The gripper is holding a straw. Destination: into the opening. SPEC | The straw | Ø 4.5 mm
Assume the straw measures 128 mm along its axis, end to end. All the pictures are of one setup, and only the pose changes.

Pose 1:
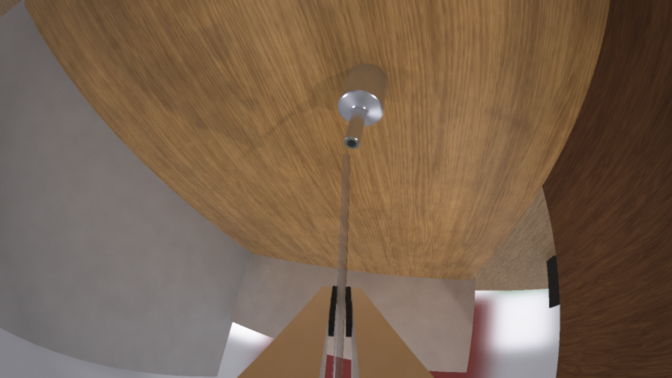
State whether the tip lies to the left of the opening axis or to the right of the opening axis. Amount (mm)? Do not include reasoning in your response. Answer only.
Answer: 1 mm left

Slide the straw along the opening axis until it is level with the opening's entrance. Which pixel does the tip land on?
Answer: (349,144)

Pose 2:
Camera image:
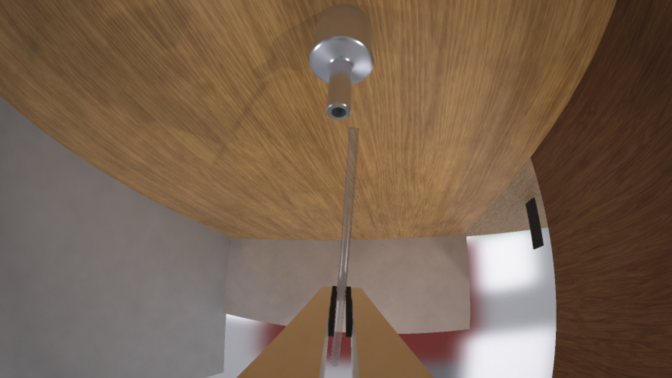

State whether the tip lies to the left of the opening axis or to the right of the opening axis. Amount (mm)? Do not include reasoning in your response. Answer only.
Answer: 7 mm right

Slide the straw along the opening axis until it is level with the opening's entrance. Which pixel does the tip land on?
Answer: (354,122)
